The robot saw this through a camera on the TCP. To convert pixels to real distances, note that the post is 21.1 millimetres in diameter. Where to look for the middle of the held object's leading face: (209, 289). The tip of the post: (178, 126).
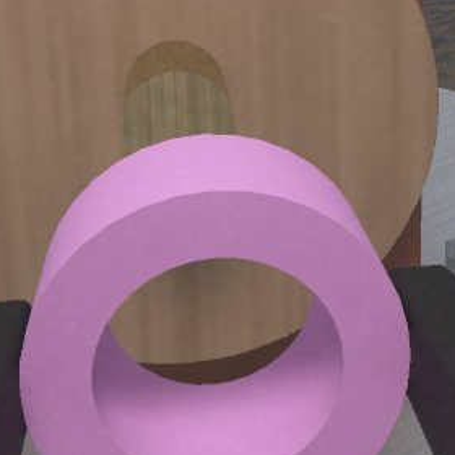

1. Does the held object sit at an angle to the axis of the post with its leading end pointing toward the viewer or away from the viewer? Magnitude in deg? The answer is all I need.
0.0°
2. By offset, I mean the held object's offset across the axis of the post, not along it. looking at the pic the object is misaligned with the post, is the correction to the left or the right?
to the left
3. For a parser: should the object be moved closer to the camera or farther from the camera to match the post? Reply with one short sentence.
It should be moved farther from the camera.
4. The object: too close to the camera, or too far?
Too close
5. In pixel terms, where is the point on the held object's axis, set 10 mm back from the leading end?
(215, 342)
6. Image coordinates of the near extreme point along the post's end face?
(172, 71)
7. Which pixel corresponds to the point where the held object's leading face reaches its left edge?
(43, 310)
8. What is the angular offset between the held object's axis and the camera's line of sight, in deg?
29.3°
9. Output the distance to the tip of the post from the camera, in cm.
15.9 cm
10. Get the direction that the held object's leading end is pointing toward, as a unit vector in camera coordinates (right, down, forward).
[-0.11, -0.20, 0.97]
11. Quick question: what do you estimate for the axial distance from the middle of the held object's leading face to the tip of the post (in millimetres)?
65.5 mm
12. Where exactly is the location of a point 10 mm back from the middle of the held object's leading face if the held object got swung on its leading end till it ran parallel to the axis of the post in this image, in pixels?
(215, 342)
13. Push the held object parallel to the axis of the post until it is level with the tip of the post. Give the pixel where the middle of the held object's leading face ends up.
(188, 108)
